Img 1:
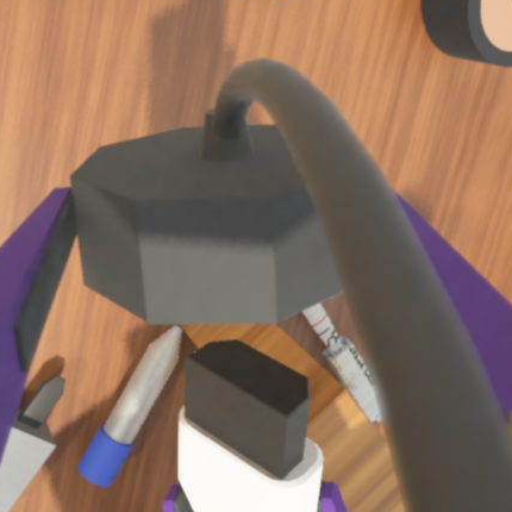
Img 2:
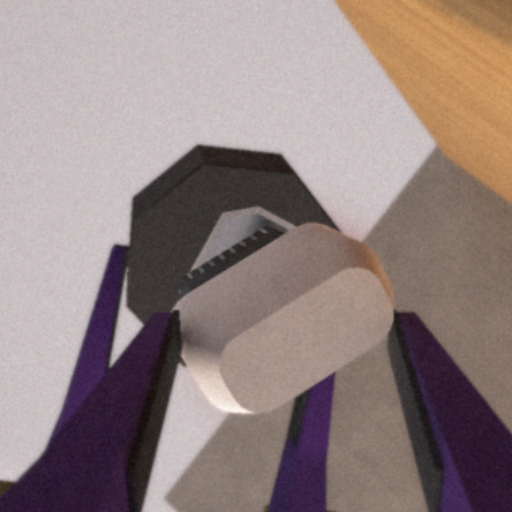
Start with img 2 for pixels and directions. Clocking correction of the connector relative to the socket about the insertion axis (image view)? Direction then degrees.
CCW 32 deg
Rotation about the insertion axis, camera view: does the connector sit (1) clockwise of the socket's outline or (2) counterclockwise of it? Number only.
1
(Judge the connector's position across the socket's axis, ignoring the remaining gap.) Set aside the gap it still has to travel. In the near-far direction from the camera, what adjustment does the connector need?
Move it farther from the camera.
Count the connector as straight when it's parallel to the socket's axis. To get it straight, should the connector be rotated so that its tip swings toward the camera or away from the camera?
Toward the camera
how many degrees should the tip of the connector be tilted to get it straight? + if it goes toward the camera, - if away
+5°
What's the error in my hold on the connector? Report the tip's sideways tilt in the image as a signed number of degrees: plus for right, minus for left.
-9°
